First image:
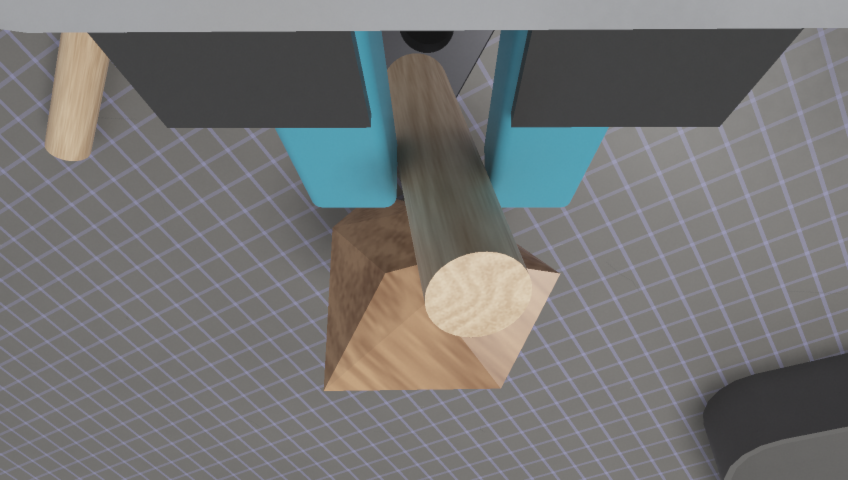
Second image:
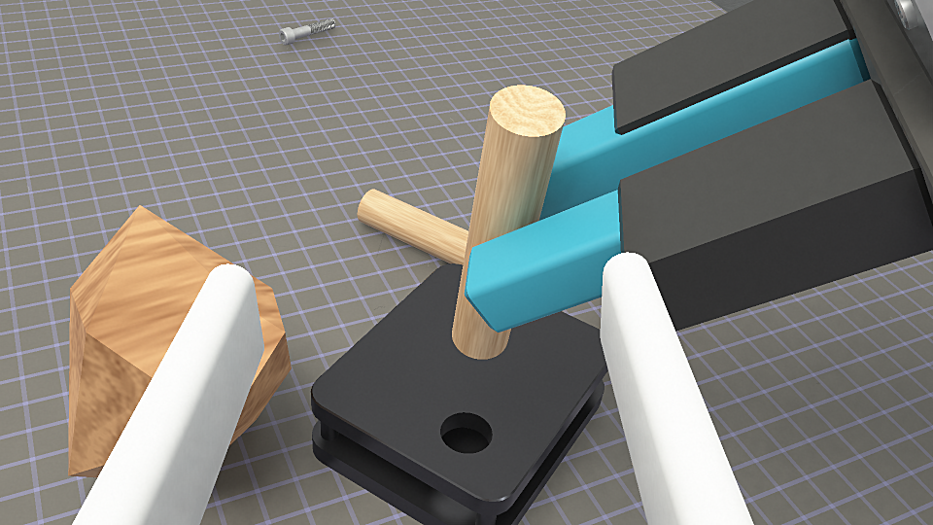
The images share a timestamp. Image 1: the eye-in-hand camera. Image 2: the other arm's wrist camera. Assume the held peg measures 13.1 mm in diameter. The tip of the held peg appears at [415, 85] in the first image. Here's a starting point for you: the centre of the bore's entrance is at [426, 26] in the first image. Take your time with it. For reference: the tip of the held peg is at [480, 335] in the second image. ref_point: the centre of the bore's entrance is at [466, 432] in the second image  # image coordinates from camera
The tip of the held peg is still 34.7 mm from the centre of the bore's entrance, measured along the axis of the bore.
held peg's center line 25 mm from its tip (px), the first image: [431, 139]
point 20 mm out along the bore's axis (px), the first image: [420, 57]
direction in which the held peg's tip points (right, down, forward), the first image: [-0.12, -0.56, 0.82]
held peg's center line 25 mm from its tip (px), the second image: [494, 267]
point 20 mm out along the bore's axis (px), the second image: [474, 379]
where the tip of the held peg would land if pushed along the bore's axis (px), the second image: [466, 432]
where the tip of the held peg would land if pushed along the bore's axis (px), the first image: [426, 26]
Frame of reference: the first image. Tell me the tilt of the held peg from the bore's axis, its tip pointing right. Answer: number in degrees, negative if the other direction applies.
-10
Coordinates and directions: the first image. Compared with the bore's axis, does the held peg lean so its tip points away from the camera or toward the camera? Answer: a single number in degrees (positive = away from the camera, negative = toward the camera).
+4
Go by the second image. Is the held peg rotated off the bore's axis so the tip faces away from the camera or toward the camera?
away
